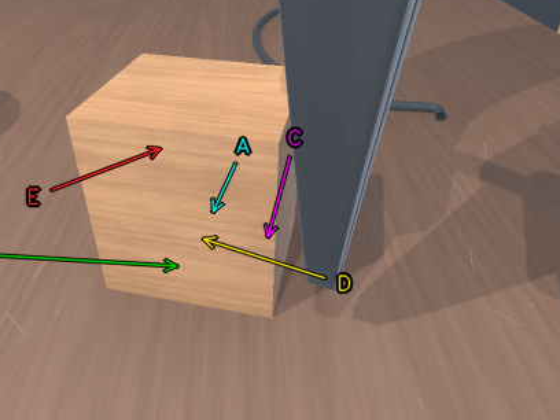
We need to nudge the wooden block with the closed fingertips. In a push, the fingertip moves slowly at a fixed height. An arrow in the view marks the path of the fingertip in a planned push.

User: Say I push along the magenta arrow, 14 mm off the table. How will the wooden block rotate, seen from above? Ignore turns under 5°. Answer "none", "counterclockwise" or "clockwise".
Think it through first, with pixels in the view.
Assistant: The push goes from (289, 156) to (268, 236).
In the view, it goes mostly down.
The center of mass is at (204, 179). Projected to the push's height, it's at (207, 224).
The push's line passes right of the center of mass.
Pushing down, right of the center of mass, turns it clockwise.
Answer: clockwise
